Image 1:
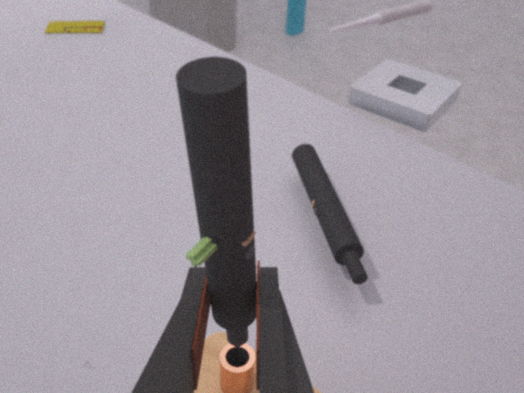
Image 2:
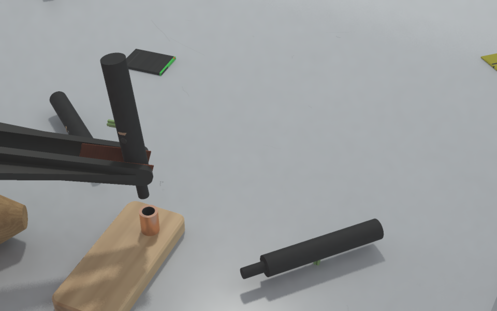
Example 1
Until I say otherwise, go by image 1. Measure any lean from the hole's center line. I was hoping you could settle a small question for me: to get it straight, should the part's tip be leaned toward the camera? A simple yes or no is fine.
Yes
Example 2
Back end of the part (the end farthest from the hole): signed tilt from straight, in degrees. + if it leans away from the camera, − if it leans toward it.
-5°
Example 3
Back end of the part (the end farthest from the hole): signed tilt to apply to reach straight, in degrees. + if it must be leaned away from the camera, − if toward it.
5°
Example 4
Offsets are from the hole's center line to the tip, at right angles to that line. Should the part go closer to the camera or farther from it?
Farther
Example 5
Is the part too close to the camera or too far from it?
Too close
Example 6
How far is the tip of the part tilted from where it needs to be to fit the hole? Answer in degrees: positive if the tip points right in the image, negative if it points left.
+4°
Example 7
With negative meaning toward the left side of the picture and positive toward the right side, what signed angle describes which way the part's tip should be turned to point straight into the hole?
-4°
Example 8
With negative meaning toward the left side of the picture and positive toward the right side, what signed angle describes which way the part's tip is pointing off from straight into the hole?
+4°
